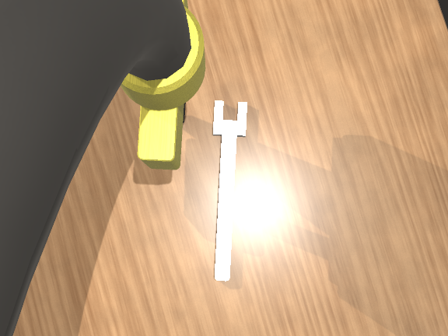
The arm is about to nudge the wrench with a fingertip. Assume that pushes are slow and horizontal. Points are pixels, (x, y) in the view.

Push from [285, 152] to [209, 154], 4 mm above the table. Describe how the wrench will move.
It slides, and turns counterclockwise by about 20° (seen from above).
